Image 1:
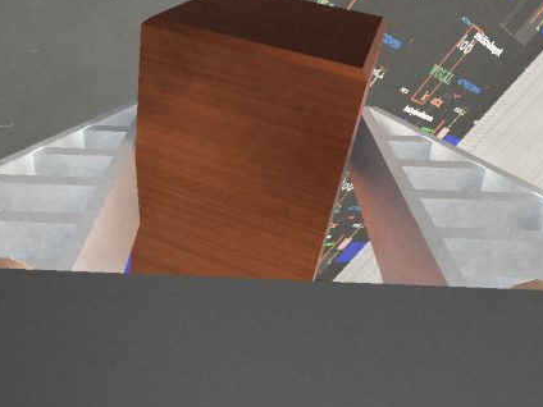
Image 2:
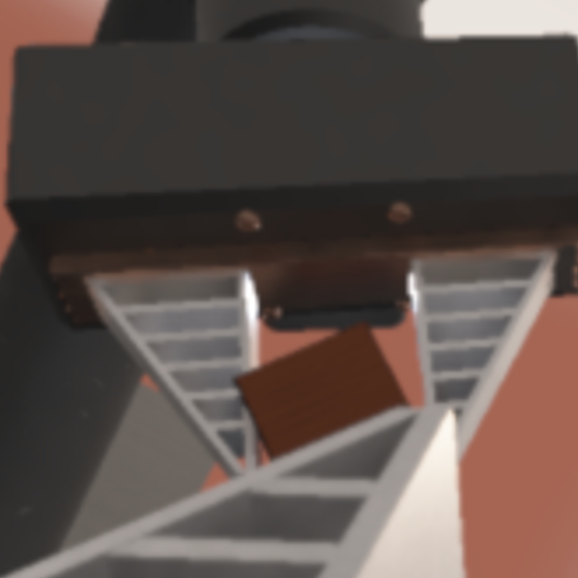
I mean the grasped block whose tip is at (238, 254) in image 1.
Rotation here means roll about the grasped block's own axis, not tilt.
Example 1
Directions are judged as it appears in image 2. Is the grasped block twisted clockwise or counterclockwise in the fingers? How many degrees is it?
19° counterclockwise
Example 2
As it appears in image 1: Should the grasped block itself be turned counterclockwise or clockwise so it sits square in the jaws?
Counterclockwise
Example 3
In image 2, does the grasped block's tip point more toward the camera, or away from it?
Toward
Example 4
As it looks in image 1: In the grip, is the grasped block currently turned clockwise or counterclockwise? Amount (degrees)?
19° clockwise
